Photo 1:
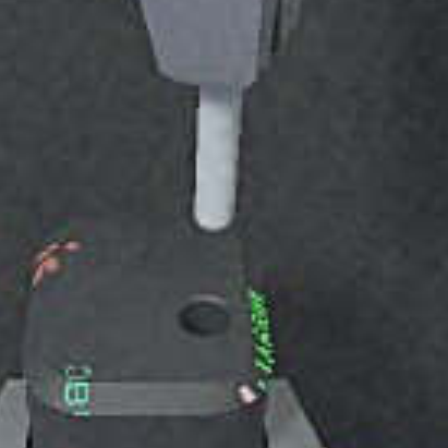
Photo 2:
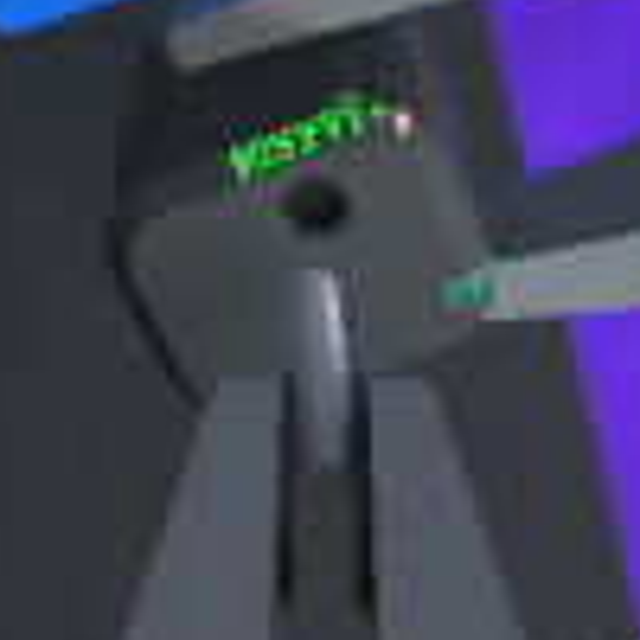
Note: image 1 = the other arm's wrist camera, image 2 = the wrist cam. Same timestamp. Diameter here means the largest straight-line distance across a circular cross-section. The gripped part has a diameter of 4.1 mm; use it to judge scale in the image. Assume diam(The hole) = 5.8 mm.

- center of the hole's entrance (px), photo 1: (205, 315)
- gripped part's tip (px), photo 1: (213, 226)
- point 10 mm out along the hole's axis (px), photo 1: (209, 248)
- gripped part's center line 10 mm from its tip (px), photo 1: (217, 147)
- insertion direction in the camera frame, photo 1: [0.00, 0.79, 0.61]
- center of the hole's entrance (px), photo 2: (313, 209)
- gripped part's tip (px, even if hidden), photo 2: (310, 280)
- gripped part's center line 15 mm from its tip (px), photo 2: (319, 381)
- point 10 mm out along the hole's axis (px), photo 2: (318, 265)
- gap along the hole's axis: 12.4 mm
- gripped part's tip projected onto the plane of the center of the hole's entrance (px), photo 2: (305, 208)
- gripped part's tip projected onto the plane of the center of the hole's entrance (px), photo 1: (208, 311)
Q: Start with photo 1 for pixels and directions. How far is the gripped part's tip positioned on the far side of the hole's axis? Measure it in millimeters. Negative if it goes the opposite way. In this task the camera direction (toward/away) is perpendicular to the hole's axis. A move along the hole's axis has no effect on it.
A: 0.7
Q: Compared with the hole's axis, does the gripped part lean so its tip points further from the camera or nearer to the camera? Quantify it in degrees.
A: 0°
